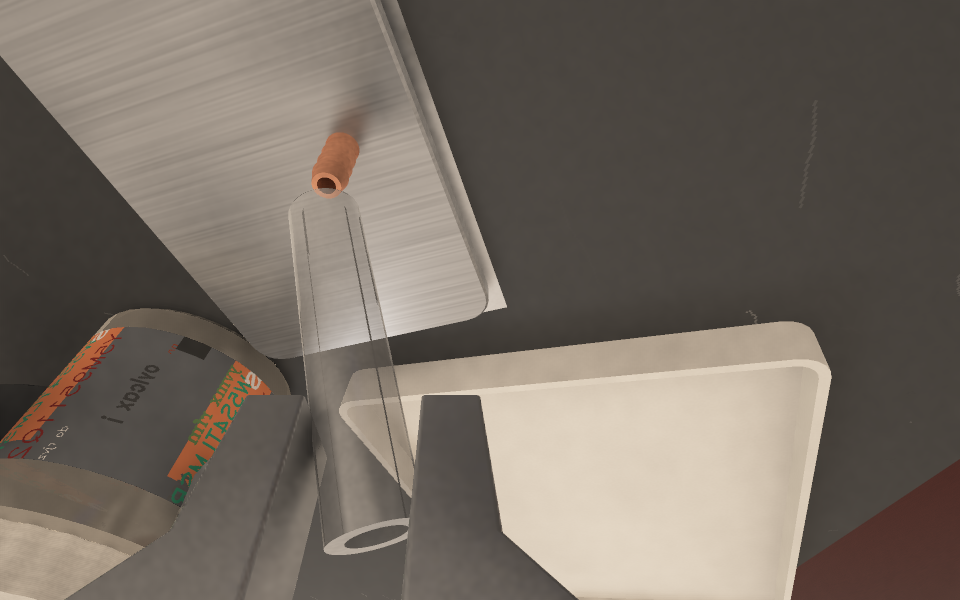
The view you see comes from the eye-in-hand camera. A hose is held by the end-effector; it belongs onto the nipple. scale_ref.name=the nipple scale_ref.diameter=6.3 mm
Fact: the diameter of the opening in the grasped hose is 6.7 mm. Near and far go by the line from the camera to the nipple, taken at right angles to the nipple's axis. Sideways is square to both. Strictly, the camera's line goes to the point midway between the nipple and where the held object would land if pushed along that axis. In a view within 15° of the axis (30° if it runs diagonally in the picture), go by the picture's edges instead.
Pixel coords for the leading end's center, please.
(324, 213)
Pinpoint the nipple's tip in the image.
(326, 185)
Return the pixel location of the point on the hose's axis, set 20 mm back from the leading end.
(341, 315)
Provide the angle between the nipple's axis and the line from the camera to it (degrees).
34
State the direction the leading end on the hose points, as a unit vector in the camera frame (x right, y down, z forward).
[-0.28, -0.78, 0.55]
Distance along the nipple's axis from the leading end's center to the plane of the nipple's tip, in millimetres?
8.7 mm
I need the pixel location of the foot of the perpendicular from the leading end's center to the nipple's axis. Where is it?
(314, 214)
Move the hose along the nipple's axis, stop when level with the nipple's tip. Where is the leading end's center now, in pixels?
(336, 185)
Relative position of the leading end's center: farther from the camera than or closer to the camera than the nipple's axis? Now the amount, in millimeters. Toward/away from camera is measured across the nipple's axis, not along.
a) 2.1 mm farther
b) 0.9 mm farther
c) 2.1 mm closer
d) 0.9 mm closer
d
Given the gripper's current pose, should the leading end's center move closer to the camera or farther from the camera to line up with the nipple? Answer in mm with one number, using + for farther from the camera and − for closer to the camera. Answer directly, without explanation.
0.9
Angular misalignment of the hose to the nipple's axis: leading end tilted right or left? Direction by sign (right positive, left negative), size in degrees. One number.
-20
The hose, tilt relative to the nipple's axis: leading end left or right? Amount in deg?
20° left
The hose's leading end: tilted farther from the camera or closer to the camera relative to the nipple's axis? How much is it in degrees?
3° closer
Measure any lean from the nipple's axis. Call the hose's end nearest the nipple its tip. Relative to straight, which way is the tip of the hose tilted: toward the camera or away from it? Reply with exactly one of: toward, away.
toward
